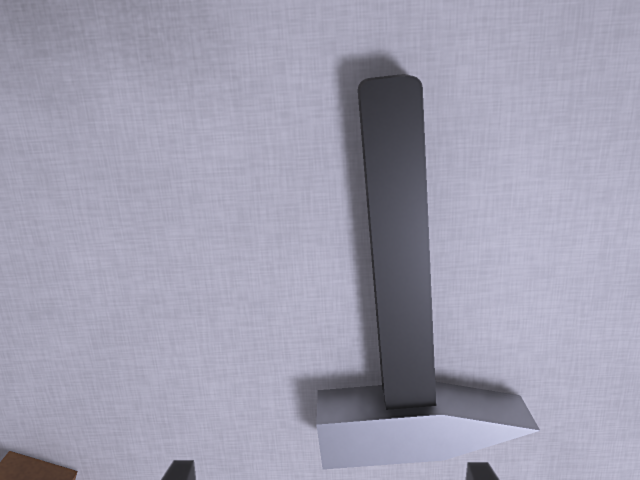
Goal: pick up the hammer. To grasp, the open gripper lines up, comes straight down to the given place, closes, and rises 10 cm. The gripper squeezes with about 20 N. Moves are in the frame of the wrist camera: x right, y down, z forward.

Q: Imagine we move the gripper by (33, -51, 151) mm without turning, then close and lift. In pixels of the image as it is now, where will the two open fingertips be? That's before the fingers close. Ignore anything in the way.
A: (334, 232) and (445, 232)

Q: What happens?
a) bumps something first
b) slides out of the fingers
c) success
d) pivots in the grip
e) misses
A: d

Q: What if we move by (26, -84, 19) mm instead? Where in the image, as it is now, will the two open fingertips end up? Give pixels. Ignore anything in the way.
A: (322, 86) and (552, 85)
